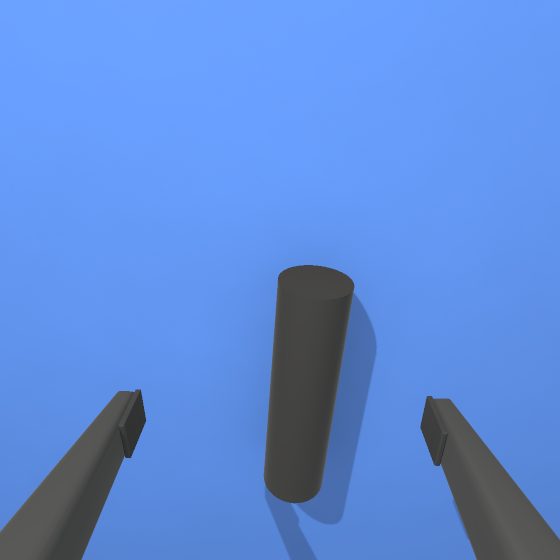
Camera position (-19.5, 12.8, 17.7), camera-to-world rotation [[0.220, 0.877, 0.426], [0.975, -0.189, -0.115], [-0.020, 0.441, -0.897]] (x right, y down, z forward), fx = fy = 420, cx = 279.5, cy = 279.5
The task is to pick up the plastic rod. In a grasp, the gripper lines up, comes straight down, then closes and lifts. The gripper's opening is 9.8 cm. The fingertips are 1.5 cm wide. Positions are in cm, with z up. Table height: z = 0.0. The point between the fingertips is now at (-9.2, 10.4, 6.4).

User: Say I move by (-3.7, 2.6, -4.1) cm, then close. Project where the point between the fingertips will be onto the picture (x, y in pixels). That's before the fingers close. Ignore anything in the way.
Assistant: (328, 252)

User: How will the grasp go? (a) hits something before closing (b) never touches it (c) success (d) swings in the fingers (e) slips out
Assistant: b

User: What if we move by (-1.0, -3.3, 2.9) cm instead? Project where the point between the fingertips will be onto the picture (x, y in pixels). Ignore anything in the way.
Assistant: (161, 472)

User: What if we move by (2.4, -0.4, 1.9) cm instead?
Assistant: (286, 503)
